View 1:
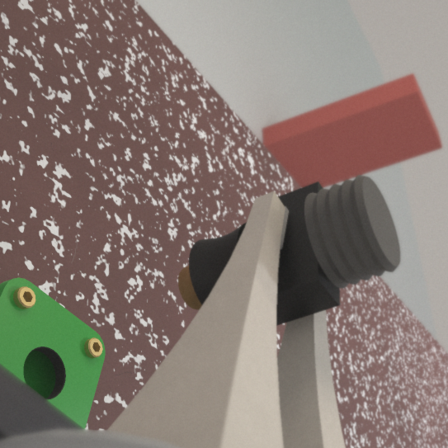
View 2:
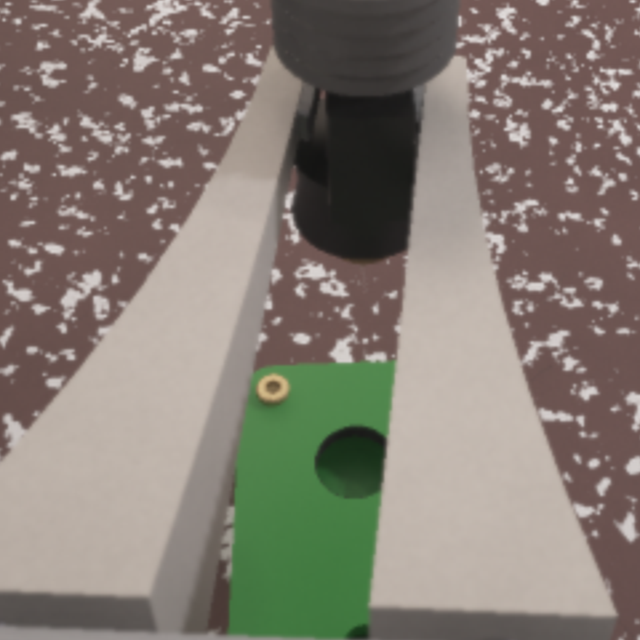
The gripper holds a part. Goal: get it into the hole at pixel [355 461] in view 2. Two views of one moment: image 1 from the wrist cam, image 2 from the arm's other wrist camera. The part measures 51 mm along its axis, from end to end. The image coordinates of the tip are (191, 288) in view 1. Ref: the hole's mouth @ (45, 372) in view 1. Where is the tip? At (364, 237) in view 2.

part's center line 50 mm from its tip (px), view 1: (376, 223)
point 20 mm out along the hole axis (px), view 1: (112, 353)
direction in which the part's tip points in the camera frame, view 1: [-0.91, 0.32, 0.26]
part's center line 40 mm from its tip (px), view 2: (366, 23)
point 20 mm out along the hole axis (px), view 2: (362, 389)
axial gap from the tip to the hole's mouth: 39.9 mm
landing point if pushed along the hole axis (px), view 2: (352, 393)
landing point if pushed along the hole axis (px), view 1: (60, 329)
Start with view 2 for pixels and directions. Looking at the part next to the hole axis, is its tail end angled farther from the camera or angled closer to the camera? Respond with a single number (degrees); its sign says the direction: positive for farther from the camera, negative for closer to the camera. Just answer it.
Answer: 0
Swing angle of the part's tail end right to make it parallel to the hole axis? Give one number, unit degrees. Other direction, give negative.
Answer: 3
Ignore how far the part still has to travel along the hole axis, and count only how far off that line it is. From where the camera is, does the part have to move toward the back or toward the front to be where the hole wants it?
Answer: front
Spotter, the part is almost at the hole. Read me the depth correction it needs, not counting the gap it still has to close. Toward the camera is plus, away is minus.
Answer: +12.9 mm
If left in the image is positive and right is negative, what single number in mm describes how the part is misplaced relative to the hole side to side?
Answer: +1.5 mm
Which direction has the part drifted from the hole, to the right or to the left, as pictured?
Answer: It has drifted to the left.
